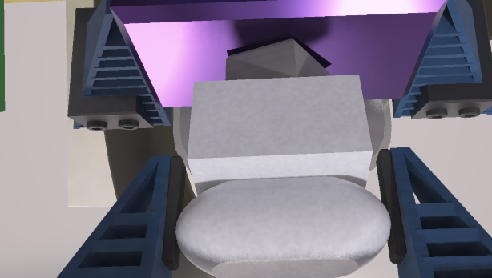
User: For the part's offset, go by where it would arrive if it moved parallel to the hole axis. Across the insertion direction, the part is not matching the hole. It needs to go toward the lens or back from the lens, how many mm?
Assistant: Back from the lens, 3.2 mm.
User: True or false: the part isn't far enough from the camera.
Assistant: True
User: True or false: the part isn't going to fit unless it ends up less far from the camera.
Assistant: False
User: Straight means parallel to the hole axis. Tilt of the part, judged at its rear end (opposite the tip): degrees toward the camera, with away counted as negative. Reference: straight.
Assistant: 12.5°
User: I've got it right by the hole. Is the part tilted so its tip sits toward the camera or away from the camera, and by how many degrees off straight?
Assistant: Tip away from the camera, 12.5°
